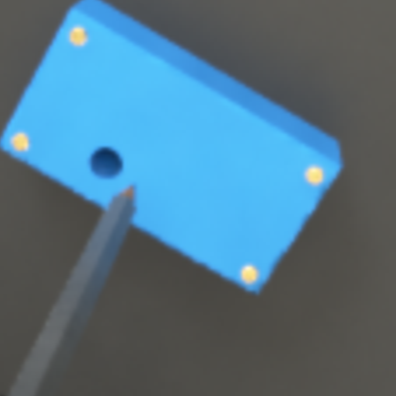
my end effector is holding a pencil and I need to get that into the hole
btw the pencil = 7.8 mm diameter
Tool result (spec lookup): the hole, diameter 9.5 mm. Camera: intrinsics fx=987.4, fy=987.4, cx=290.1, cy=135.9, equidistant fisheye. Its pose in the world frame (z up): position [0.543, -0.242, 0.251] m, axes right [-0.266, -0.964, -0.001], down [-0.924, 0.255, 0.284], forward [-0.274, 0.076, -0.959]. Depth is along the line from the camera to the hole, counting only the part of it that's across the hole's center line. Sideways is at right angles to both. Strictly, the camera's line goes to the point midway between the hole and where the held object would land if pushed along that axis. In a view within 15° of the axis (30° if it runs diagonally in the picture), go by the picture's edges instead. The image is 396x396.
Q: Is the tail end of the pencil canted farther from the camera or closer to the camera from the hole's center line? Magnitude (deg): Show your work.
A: Leading end at (132, 185)
50 mm back along its center line: (98, 255)
If it were straight, that would be at (99, 259)
The difference has a component of 3.2 px closer to the camera
At about 4.0 px/mm, that's 3.2 / 4.0 = 0.8 mm
Its tail end leans asin(0.8 / 50) = 1° that way, so its leading end points farther from the camera
Final answer: 1° closer
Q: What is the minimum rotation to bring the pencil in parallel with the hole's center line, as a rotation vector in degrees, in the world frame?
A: [0, -1, 0]
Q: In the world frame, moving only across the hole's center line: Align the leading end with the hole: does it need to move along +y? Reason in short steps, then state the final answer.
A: Move right ≈ -9.4 mm, along [-0.70, -0.72, 0.00]
Move farther from the camera ≈ 1.5 mm, along [-0.72, 0.70, 0.00]
y: -9.4 × -0.72 + 1.5 × 0.7 = 7.8 mm
Final answer: Yes
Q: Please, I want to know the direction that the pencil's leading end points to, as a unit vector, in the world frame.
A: [-0.02, 0.00, -1.00]
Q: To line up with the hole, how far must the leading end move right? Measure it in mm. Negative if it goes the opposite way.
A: -9.4
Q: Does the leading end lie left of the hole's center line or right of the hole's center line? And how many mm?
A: 9.4 mm right
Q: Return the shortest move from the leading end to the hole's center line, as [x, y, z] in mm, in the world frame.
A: [5.5, 7.8, 0.0]
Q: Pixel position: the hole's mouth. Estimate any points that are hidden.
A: (105, 163)
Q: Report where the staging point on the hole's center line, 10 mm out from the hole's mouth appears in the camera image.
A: (99, 174)
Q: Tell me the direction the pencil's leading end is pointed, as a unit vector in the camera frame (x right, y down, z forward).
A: [0.00, -0.27, 0.96]
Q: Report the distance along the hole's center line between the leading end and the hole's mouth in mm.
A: Hard to tell at this size: about 0 to 23 mm. A closer look would help.
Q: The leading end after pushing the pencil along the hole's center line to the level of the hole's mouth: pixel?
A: (138, 174)
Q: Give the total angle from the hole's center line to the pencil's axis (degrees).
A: 1
